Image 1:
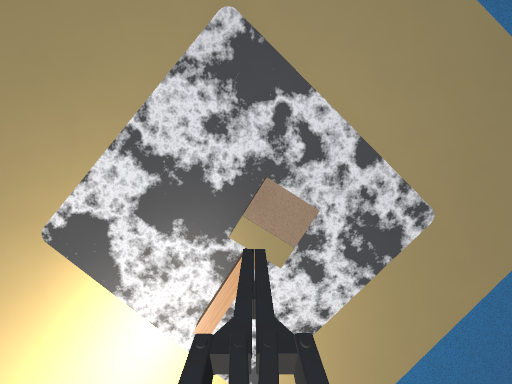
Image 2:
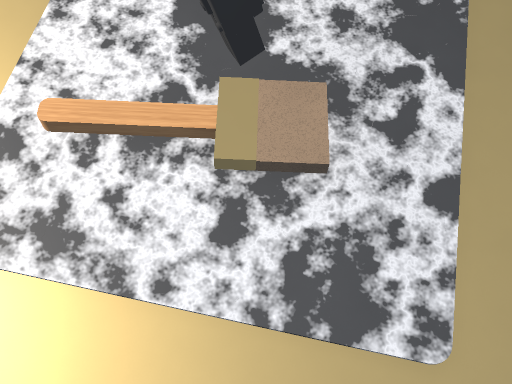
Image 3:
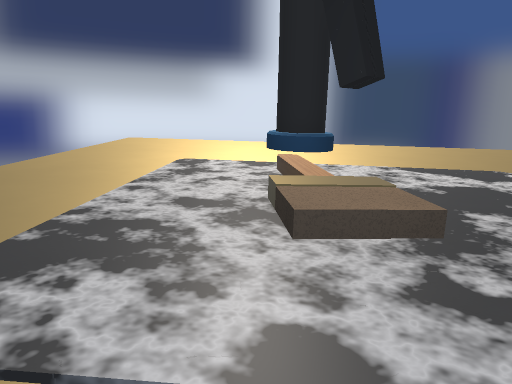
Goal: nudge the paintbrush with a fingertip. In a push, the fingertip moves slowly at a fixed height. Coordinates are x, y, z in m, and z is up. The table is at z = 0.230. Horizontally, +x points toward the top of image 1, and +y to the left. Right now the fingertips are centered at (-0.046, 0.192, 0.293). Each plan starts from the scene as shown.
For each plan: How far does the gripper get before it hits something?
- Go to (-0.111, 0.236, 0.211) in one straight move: About 0.069 m
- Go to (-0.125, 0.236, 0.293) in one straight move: All the way
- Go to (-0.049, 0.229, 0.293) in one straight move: All the way
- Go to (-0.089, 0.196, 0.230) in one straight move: About 0.060 m
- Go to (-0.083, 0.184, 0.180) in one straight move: About 0.051 m
